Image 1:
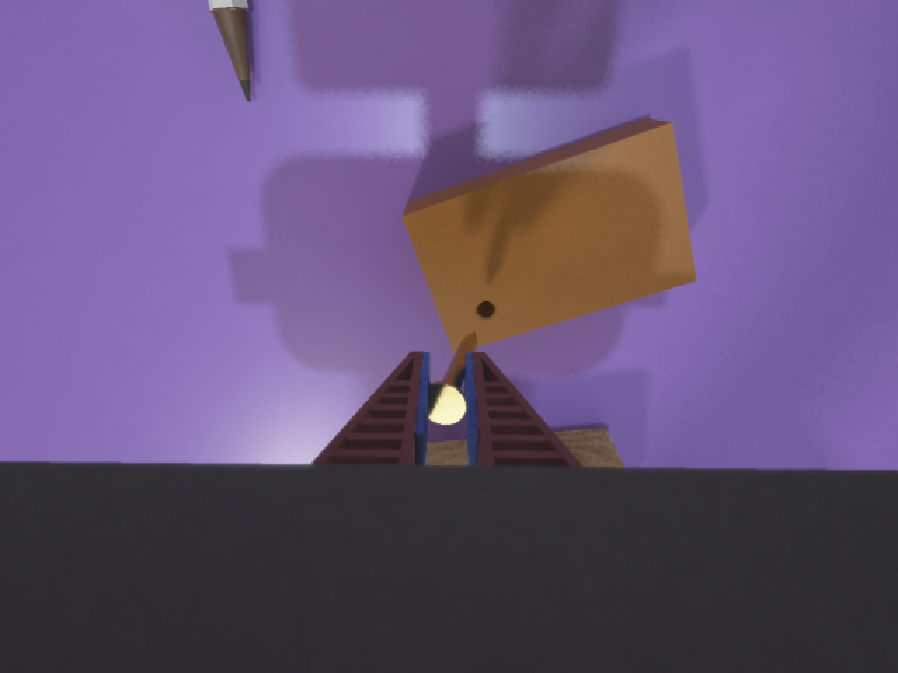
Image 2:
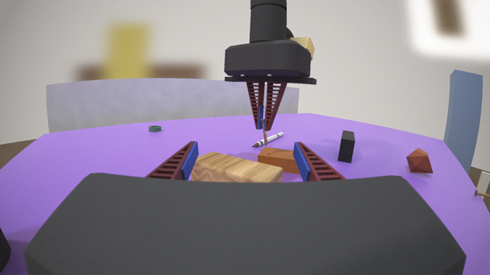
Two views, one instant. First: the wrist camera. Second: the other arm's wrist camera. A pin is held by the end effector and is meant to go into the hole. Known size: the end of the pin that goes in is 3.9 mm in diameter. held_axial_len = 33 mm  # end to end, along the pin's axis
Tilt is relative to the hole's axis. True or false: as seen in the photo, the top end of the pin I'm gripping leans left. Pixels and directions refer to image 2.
True

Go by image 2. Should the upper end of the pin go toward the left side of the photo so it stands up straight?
No

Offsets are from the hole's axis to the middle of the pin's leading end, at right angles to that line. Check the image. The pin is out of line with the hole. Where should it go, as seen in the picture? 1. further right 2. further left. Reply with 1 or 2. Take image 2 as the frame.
1

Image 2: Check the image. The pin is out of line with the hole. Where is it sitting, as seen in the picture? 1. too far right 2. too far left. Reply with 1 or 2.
2

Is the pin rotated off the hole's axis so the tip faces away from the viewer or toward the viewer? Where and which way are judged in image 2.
toward

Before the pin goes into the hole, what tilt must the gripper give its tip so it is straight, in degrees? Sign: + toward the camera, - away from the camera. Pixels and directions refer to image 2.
-6°
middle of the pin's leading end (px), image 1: (474, 333)
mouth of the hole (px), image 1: (486, 310)
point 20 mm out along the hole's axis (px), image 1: (491, 344)
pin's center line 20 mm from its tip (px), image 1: (456, 372)
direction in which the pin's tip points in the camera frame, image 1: [0.23, -0.41, 0.88]
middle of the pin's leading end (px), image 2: (266, 146)
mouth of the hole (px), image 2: (269, 154)
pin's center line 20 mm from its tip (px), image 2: (264, 129)
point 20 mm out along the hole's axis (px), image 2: (270, 137)
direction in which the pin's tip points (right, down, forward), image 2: [0.13, 0.99, 0.10]
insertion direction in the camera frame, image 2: [-0.05, 0.97, 0.23]
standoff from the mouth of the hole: 9 mm
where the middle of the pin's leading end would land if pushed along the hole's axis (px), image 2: (265, 153)
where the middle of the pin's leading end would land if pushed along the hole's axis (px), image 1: (472, 317)
